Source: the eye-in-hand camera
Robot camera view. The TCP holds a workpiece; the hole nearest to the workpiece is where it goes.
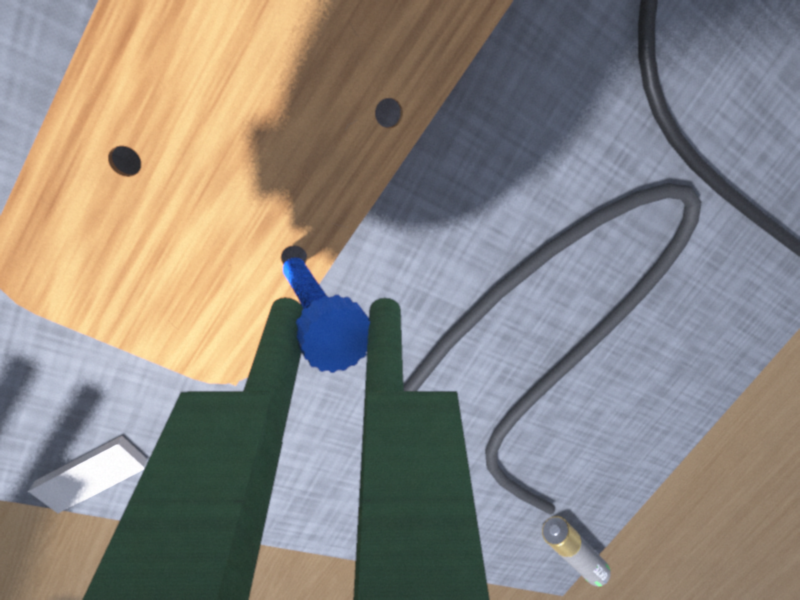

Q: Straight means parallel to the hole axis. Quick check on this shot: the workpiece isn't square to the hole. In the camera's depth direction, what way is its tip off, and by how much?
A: Toward the camera, 1.6°
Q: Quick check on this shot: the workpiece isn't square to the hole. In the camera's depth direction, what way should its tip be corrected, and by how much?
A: Away from the camera, 1.6°
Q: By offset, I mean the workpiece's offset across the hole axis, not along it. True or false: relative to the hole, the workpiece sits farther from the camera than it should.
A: True
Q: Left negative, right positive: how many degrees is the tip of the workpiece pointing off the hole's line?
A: -13.2°
